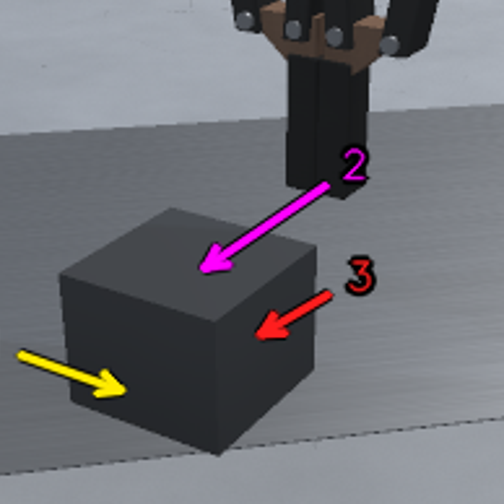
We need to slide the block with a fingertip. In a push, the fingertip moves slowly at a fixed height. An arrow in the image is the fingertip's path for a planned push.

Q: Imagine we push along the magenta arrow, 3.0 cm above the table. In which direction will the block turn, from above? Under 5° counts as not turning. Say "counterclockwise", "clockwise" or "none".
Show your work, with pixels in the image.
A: The push goes from (325, 185) to (205, 267).
In the image, it goes mostly left.
The center of mass is at (193, 324). Projected to the push's height, it's at (191, 277).
The push's line passes through the center of mass.
Pushing left, through the center of mass, slides it with almost no turn.
Answer: none
